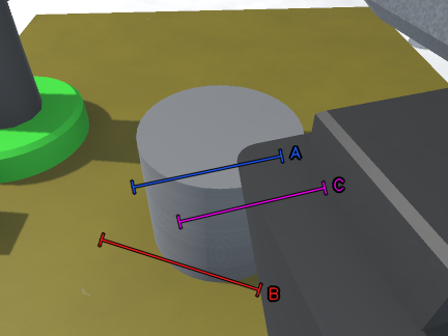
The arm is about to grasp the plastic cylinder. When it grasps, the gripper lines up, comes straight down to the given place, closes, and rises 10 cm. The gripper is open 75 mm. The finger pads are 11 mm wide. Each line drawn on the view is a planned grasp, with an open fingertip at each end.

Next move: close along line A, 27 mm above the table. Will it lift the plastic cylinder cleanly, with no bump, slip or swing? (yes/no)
yes
